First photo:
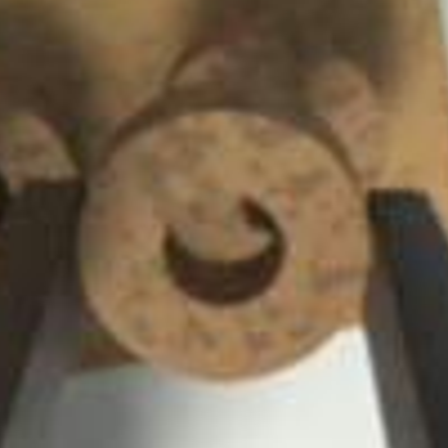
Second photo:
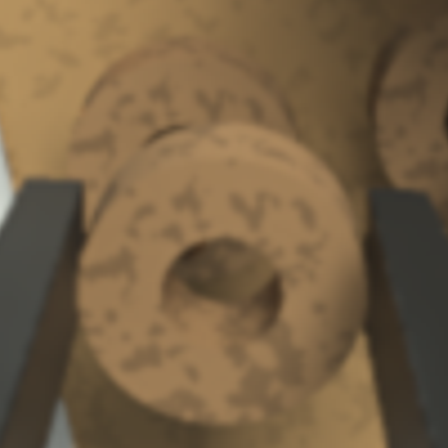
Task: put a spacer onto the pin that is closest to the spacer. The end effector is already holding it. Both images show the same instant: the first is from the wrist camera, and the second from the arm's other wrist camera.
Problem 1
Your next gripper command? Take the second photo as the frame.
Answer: Shift the spacer 5.2 mm left. Then guide it straight on.
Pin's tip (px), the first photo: (272, 210)
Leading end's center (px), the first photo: (225, 207)
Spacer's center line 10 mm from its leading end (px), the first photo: (223, 245)
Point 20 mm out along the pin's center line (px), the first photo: (277, 291)
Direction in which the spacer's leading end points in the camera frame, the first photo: [0.01, -0.26, 0.97]
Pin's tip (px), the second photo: (176, 237)
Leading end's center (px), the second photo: (223, 249)
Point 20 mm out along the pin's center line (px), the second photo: (166, 321)
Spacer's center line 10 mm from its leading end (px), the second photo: (222, 289)
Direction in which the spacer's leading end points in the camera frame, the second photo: [0.01, -0.26, 0.97]
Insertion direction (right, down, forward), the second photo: [0.01, -0.26, 0.97]
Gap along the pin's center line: 1.3 mm
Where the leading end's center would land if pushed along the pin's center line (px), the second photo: (223, 244)
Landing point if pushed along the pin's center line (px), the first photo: (225, 203)
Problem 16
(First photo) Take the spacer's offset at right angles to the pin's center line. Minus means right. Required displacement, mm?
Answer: -5.1 mm
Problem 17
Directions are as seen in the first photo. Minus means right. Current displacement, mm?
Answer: 5.1 mm
